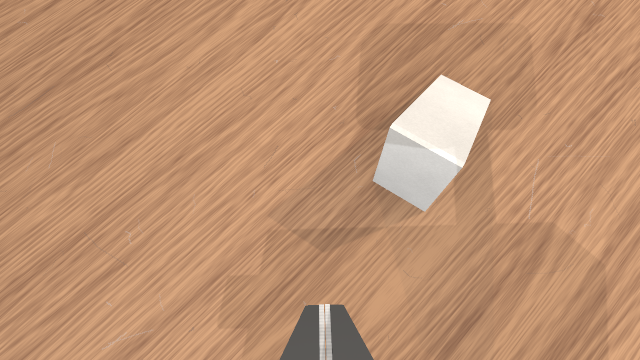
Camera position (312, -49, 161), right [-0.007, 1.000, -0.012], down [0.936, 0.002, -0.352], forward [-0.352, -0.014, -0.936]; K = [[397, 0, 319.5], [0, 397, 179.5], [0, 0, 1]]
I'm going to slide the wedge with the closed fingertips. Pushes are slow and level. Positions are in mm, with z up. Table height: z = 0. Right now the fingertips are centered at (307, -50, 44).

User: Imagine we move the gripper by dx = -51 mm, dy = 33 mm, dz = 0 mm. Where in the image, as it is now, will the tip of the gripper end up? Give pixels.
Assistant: (425, 145)

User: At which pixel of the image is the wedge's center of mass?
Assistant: (432, 139)

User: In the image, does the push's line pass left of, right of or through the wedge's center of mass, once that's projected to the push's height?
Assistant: Through it

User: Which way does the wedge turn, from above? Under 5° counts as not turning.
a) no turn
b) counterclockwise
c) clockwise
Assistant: a

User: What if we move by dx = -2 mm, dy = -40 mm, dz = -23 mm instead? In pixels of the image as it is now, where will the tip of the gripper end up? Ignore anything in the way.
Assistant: (206, 307)

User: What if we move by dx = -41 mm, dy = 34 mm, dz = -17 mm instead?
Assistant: (420, 191)
